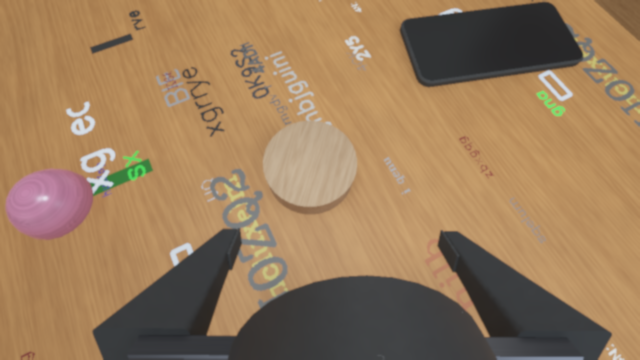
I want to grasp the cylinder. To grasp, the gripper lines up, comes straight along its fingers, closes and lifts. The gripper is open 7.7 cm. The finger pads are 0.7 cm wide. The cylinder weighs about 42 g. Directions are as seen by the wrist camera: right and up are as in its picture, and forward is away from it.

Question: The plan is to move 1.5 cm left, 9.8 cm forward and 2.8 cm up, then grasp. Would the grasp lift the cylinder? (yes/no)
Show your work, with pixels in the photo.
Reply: Open fingertips: [255, 171] and [364, 173]
Their height above the table: 1.6 cm
Way in: clear.
The fingers overlap it by 1.1 cm from their tips.
Width at the pads: 6.4 cm
Once gripped, the pads press on it about 10° from head-on.
Weight: about 42 g
Center of mass: [310, 167]
The pads can hold that.
Answer: yes

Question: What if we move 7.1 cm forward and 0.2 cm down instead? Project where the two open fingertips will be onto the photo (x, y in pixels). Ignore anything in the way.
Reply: [270, 218] and [395, 220]

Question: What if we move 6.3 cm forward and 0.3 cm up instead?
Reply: [268, 212] and [397, 213]

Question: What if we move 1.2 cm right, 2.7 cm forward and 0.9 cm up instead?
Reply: [280, 206] and [441, 208]

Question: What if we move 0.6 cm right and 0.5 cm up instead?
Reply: [256, 223] and [453, 225]

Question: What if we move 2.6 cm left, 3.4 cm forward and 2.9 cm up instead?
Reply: [206, 165] and [361, 167]

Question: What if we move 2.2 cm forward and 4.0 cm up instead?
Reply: [253, 139] and [420, 141]

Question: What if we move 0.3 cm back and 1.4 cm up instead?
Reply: [239, 199] and [441, 201]

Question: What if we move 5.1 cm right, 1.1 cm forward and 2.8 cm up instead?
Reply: [367, 164] and [546, 167]
